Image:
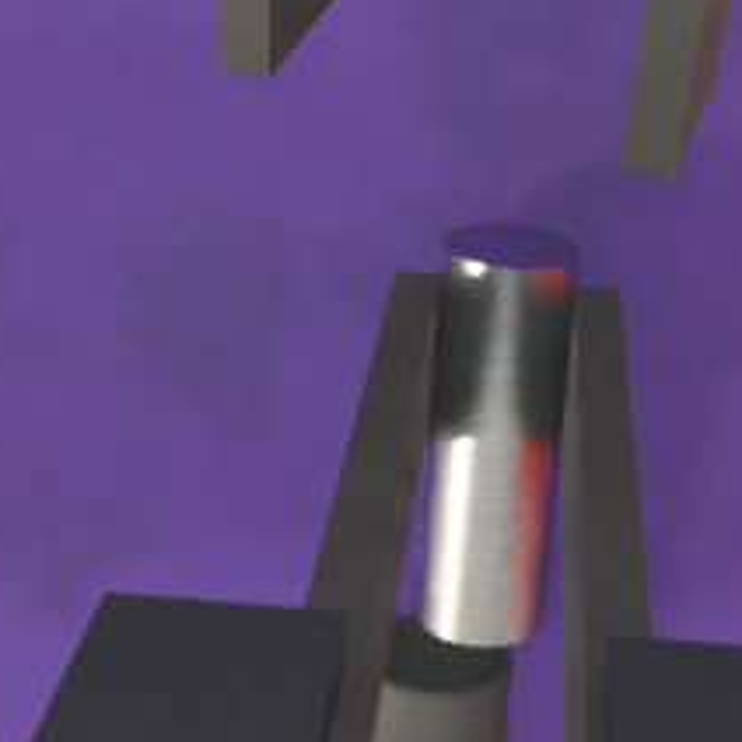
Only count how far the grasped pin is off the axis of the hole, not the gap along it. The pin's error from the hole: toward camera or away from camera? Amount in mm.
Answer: Away from camera, 1 mm.

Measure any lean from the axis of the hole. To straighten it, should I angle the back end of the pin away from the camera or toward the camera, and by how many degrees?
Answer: Away from the camera, 2 degrees

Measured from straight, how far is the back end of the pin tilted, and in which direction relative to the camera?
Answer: 2°, toward the camera

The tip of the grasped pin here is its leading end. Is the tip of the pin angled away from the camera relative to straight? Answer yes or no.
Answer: yes

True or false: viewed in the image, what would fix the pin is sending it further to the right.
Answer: False

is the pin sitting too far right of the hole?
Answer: yes

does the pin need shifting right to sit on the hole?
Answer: no

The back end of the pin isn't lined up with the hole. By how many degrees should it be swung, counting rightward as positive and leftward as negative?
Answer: +3°

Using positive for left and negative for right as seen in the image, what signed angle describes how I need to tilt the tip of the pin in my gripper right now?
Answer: 3°

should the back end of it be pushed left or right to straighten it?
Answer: right
